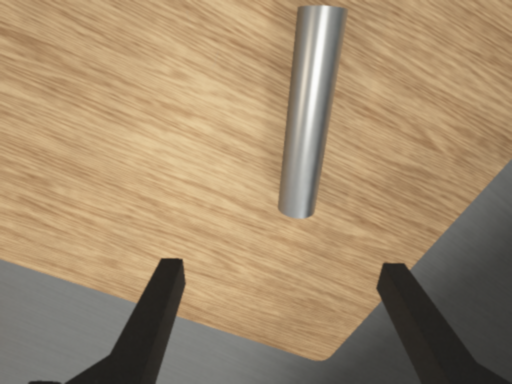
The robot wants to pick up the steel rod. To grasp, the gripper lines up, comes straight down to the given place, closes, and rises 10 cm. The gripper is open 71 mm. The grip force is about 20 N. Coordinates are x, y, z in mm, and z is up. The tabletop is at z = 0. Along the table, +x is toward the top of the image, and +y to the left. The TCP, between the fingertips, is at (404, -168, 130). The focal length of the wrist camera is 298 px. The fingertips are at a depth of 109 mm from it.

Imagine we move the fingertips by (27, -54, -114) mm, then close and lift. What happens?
A finger hits the steel rod on the way in.

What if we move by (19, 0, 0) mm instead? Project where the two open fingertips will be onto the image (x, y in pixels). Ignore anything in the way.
(178, 227) and (390, 232)

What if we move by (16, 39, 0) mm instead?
(66, 234) and (274, 239)

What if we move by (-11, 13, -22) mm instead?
(168, 256) and (327, 260)

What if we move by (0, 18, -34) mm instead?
(162, 222) and (314, 225)

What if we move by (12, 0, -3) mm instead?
(182, 241) and (382, 245)

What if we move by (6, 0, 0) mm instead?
(182, 258) and (382, 262)

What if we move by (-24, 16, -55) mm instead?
(182, 237) and (307, 240)

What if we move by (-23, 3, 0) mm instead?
(183, 315) and (361, 319)
